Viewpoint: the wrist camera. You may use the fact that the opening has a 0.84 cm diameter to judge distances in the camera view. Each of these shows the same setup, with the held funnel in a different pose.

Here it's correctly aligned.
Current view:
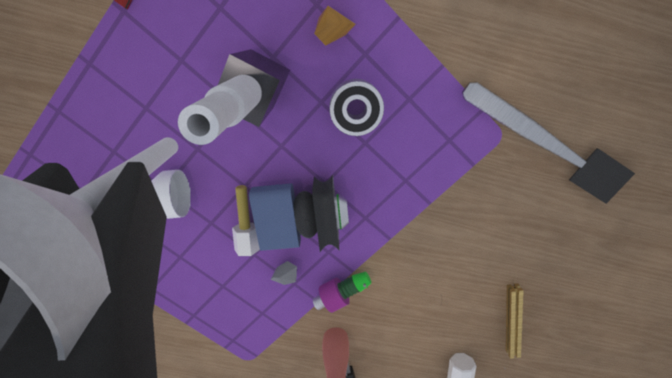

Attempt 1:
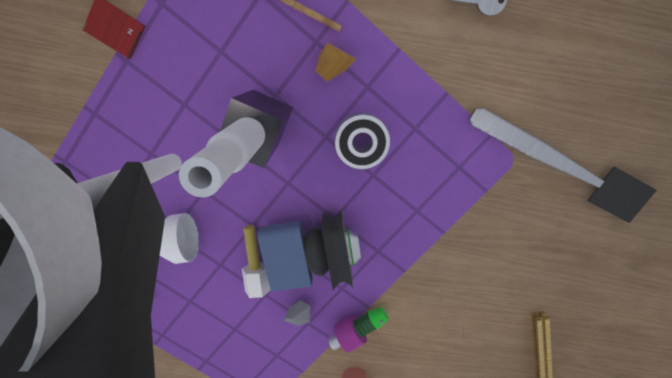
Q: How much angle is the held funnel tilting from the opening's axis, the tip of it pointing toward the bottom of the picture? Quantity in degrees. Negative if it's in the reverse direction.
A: 5.3

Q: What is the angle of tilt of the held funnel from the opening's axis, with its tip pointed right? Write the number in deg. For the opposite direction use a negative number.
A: 0.2

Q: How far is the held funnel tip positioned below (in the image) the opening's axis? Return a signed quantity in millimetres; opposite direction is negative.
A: -9.8
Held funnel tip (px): x=172, y=162
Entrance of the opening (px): x=200, y=177
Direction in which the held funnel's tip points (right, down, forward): [0.00, -0.24, 0.97]
